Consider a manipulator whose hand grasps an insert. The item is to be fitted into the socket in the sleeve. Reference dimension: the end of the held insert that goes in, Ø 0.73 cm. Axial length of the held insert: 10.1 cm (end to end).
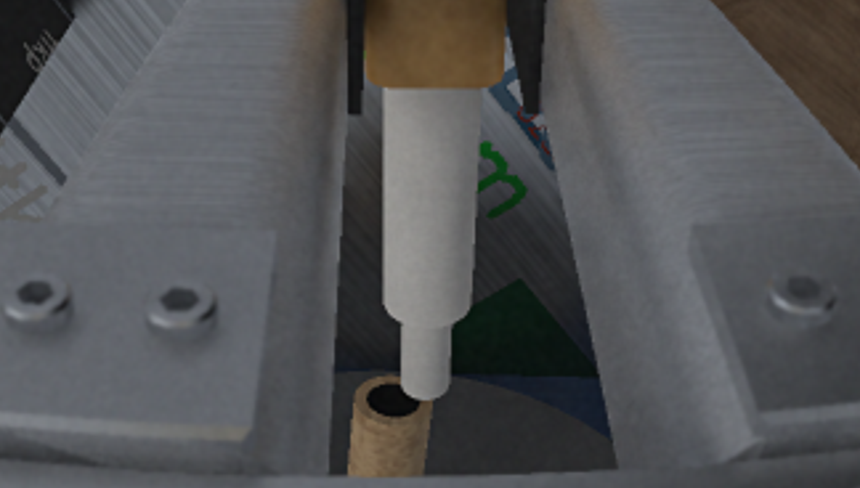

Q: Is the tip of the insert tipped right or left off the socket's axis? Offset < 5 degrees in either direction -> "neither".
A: neither

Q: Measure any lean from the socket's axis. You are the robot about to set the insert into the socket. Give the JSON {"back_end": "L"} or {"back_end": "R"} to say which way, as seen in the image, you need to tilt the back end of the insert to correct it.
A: {"back_end": "R"}

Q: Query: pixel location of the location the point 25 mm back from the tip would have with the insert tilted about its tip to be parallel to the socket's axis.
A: (442, 247)

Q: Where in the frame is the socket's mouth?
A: (393, 400)

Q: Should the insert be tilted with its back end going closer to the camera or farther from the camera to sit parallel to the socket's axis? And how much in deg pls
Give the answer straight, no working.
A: 5 degrees farther

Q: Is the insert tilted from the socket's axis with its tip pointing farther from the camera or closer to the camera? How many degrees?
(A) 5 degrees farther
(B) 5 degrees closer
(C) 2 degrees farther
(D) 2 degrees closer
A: A

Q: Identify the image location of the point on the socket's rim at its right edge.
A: (420, 403)

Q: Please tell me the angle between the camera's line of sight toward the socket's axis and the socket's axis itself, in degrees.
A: 50

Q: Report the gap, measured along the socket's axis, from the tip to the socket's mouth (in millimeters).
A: 6

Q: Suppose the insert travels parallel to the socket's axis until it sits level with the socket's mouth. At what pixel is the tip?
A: (421, 411)

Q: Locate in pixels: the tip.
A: (425, 384)
